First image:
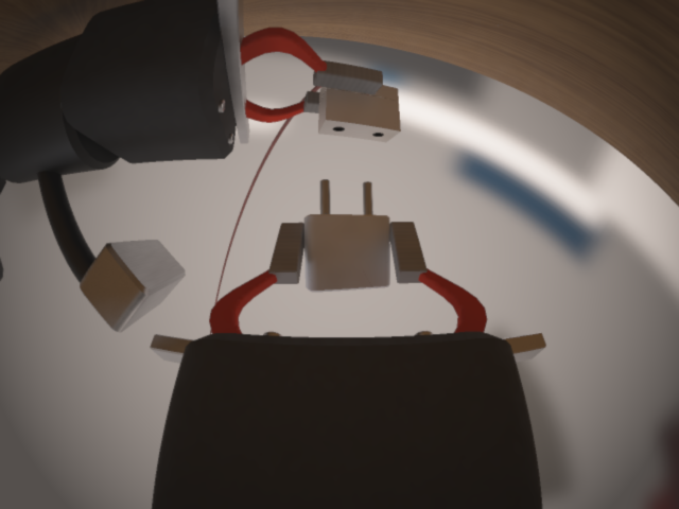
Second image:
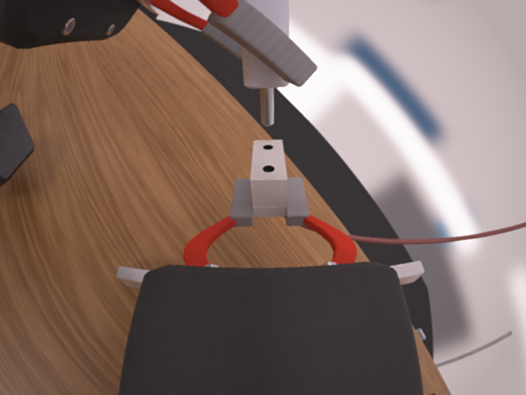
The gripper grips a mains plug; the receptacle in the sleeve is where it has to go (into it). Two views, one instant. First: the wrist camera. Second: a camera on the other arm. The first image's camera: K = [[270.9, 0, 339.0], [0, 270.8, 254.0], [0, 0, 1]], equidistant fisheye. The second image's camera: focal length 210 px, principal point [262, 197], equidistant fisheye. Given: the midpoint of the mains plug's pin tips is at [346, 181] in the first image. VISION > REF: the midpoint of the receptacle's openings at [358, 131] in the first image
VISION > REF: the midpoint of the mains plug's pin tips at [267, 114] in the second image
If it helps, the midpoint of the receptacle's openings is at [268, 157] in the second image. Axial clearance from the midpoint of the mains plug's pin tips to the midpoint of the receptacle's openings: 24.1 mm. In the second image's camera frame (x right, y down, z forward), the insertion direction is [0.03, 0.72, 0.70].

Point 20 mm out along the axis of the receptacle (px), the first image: [359, 173]
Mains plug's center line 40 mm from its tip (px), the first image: [348, 274]
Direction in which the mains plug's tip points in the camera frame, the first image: [-0.01, -1.00, -0.05]
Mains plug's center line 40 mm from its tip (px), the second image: [264, 13]
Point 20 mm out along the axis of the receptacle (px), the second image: [267, 118]
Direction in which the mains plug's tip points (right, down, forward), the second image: [0.03, 0.74, 0.68]
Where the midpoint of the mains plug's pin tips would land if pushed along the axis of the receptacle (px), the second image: [268, 163]
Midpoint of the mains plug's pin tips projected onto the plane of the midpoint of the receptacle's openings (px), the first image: [347, 130]

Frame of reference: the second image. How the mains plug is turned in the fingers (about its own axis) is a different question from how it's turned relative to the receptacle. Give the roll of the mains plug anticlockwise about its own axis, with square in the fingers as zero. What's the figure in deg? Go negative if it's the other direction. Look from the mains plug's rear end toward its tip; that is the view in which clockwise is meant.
-17

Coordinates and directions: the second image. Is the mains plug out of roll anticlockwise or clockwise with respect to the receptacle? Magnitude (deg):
0°

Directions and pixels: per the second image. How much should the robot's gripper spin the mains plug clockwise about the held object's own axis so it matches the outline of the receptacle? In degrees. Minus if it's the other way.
0

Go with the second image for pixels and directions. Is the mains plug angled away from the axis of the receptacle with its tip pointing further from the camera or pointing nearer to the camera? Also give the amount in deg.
Nearer, 1°

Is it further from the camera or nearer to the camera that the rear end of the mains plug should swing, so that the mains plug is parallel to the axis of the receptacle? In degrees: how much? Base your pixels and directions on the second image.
Nearer, 1°

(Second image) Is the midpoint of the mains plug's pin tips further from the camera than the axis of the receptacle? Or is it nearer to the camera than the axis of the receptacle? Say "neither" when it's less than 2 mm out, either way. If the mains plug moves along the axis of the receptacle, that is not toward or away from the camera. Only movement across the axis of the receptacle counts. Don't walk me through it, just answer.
Nearer

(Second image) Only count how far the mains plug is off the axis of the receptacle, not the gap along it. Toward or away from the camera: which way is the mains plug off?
Toward the camera
